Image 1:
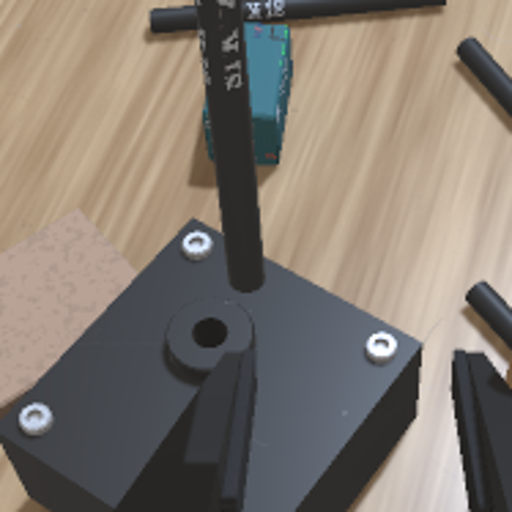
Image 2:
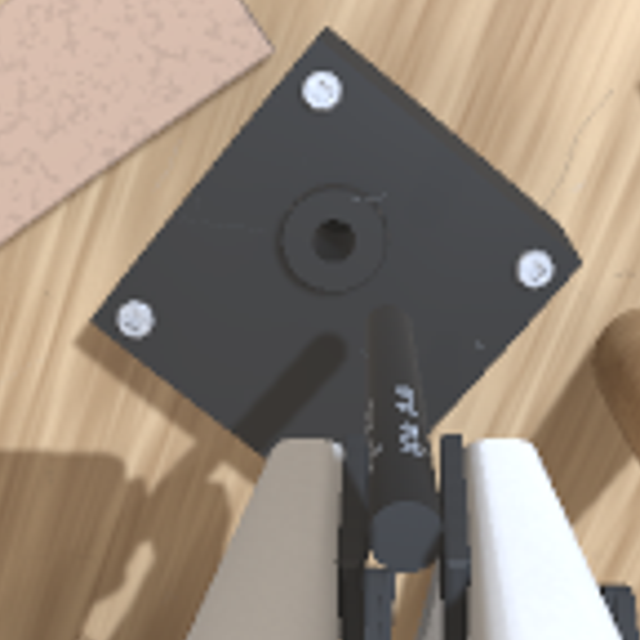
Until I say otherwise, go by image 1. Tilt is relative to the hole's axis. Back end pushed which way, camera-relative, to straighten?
Toward the camera.
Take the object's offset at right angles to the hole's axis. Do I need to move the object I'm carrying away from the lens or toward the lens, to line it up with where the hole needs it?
I need to move it away from the lens.
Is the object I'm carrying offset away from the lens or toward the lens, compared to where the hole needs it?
It's offset toward the lens.
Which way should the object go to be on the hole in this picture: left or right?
left
